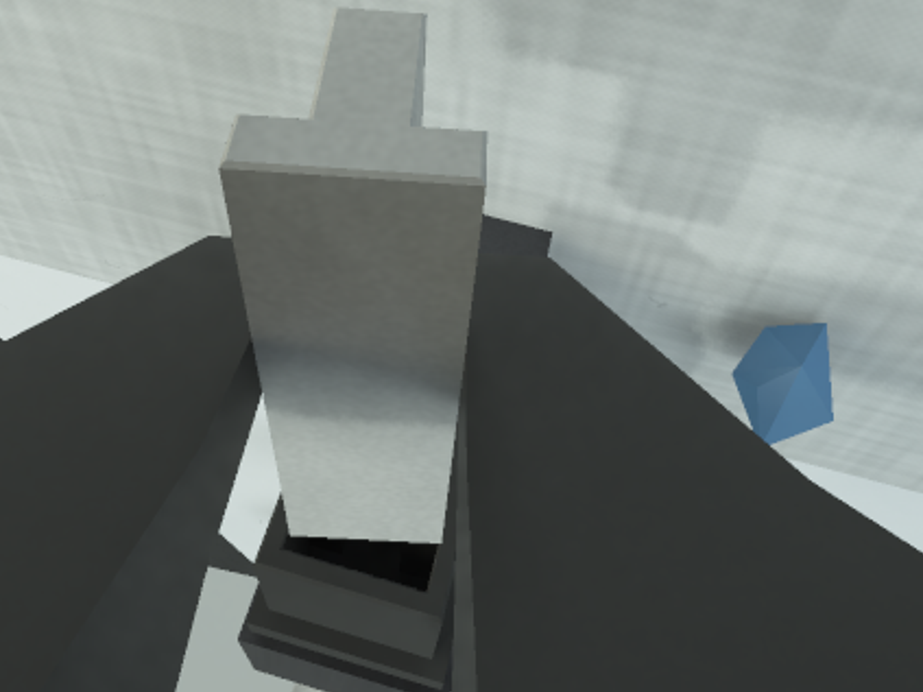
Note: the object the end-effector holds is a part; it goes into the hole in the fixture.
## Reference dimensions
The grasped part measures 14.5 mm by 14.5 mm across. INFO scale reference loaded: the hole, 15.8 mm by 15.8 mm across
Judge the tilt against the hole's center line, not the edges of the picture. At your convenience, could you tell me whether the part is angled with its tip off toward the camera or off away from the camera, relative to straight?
Toward
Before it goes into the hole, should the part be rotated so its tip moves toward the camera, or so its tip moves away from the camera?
It should be rotated so its tip moves away from the camera.
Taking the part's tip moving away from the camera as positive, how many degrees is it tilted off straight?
-5°
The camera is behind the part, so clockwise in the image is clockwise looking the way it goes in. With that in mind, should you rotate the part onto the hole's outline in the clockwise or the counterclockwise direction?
Rotate it in the clockwise direction.
